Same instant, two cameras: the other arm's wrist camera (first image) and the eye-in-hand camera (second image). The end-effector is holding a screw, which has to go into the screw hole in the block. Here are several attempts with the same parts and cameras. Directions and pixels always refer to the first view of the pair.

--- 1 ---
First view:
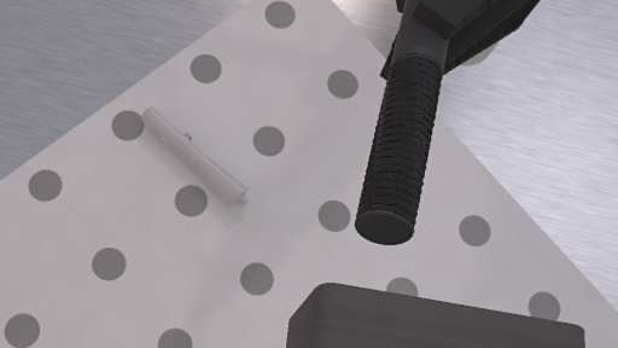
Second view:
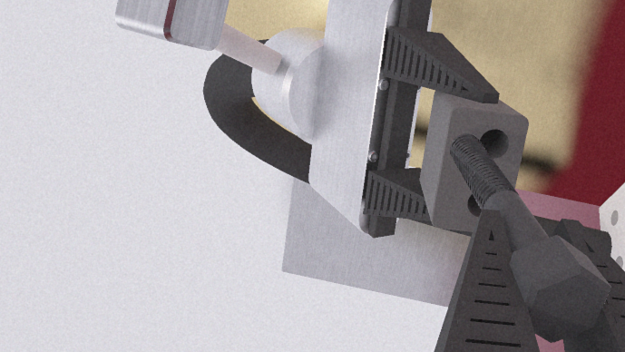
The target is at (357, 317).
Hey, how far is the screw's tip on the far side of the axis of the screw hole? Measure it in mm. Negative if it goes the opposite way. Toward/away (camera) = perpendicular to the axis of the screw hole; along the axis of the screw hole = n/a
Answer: -12
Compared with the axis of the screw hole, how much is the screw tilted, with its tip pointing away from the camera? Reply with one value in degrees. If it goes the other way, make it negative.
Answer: -8.7
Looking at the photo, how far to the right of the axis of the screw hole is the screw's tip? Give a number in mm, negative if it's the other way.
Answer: 3
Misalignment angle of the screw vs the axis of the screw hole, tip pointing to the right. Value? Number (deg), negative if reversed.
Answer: -6.3
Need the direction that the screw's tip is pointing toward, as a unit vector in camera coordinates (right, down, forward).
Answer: [-0.27, 0.87, -0.42]

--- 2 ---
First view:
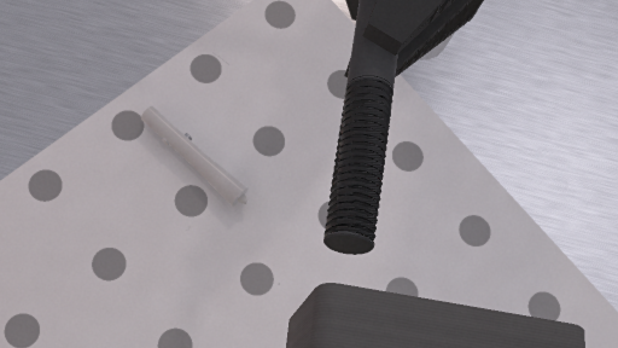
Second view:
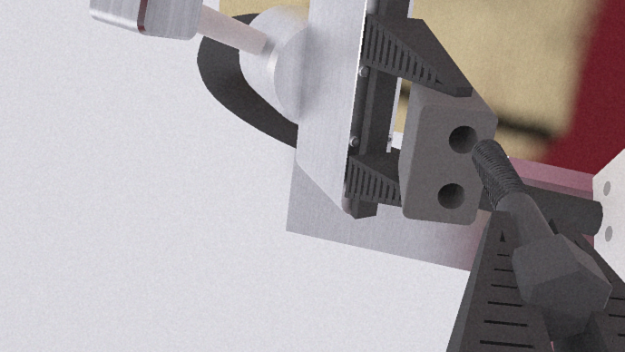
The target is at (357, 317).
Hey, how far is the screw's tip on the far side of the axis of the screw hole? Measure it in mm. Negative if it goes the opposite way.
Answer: 4
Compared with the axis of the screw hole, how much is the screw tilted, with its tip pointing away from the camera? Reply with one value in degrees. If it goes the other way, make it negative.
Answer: -0.6
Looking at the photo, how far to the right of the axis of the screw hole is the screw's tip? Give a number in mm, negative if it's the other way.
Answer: -3
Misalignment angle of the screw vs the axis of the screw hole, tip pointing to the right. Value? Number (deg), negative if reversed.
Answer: -2.3
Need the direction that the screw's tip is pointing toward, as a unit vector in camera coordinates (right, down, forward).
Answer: [-0.18, 0.93, -0.31]

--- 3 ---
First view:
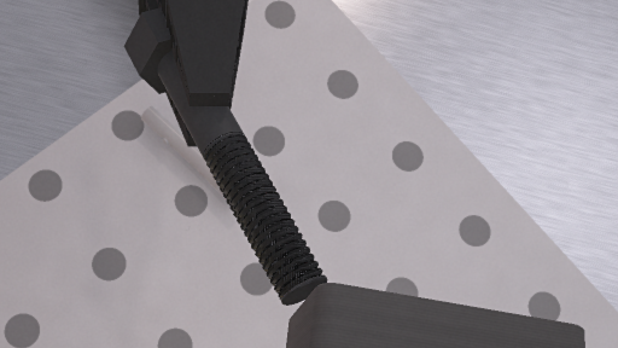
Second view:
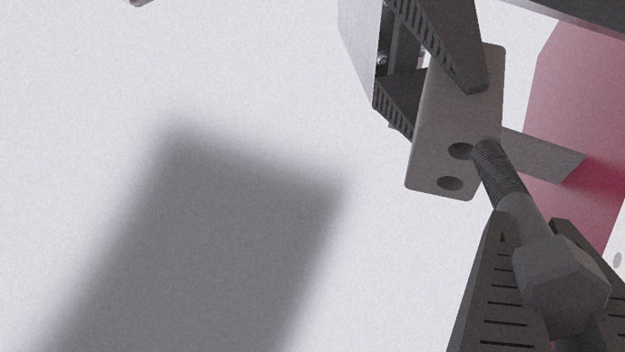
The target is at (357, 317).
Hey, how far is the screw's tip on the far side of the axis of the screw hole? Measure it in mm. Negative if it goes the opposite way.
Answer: 4
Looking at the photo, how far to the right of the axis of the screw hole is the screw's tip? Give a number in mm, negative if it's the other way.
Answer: -10
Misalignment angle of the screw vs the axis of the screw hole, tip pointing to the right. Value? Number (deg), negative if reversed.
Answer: 34.0
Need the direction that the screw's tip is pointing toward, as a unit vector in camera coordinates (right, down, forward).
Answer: [0.44, 0.84, -0.33]

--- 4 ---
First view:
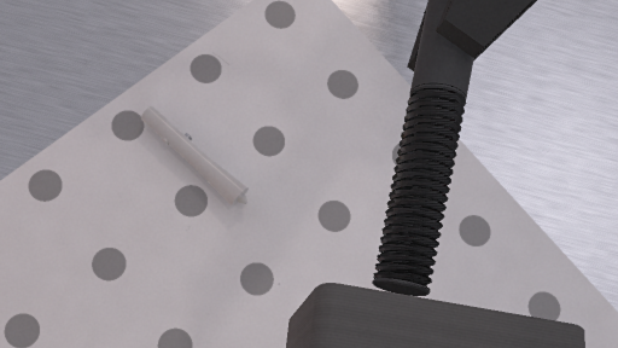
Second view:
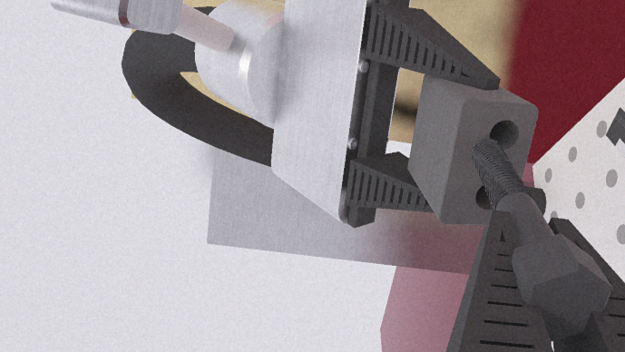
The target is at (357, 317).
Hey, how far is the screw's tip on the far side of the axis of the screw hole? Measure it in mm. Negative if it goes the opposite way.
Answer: -5
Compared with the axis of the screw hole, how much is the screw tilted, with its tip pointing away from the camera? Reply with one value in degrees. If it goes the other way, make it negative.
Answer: 9.0
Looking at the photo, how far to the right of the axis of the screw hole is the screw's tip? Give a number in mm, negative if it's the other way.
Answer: 7
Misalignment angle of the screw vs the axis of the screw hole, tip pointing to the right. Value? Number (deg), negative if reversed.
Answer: -6.8
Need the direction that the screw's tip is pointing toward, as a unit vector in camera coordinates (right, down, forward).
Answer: [-0.22, 0.97, -0.14]

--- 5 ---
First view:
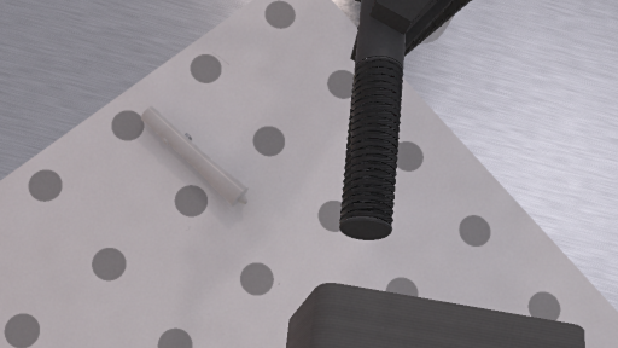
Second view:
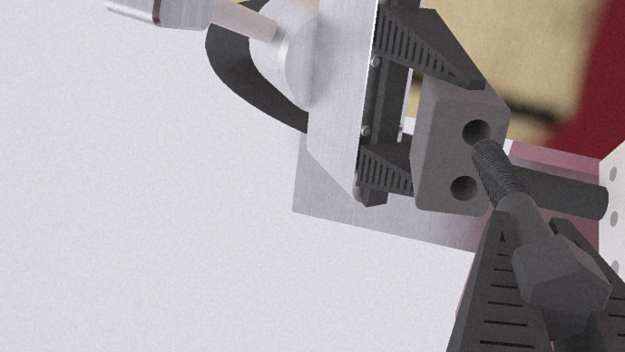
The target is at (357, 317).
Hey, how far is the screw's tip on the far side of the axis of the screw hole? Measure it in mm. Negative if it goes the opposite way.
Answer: 0
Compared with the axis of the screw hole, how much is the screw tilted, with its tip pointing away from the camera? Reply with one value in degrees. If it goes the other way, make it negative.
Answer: -0.2
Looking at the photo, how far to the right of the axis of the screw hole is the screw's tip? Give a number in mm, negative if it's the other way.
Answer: 0
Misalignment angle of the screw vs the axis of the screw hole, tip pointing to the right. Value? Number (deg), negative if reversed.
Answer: 0.0
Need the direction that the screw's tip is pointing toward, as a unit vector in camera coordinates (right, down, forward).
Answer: [-0.14, 0.94, -0.31]
